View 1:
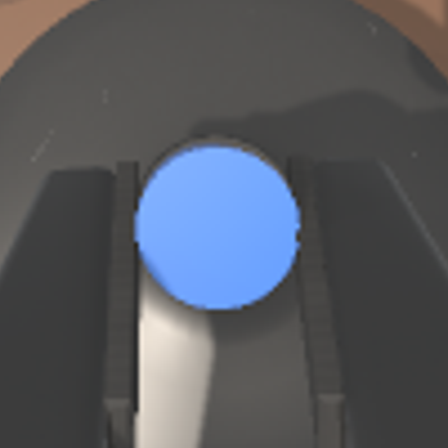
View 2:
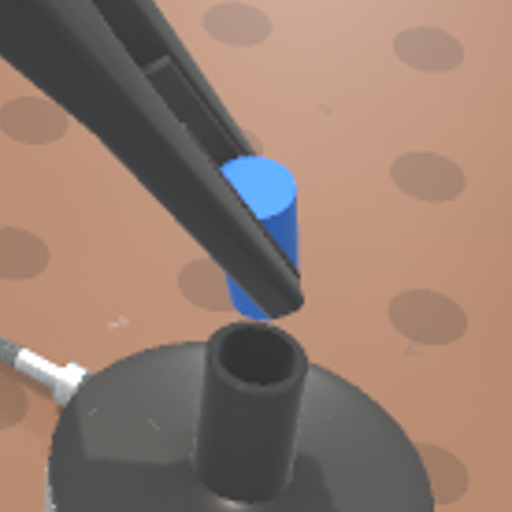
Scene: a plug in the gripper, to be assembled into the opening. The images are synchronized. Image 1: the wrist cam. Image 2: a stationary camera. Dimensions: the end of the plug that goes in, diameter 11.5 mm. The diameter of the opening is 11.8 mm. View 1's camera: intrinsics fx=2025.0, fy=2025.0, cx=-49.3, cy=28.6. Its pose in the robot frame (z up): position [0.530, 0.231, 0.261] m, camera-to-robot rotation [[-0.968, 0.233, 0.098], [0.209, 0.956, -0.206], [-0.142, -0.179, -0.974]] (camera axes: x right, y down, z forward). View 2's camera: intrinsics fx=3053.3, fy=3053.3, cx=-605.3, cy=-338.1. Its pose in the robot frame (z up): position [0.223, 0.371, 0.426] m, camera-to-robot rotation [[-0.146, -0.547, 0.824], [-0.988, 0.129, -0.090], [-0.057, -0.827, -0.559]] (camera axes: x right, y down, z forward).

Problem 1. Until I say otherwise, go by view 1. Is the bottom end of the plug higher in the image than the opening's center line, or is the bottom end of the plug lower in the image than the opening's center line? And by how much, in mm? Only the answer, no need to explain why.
lower, 0.1 mm

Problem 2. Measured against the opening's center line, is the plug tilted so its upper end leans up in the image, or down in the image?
down

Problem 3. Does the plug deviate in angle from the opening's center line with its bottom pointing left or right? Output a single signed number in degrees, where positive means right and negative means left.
-3

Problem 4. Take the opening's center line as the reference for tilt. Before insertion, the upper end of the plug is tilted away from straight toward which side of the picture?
Right
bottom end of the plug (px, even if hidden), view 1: (205, 202)
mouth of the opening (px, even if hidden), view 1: (216, 214)
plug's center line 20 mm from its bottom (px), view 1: (215, 224)
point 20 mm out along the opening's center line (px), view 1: (212, 192)
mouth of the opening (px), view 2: (257, 355)
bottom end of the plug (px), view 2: (263, 294)
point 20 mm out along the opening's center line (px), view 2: (270, 261)
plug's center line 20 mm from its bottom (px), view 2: (254, 204)
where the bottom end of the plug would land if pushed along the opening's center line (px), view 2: (255, 352)
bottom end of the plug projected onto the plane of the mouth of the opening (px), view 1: (208, 215)
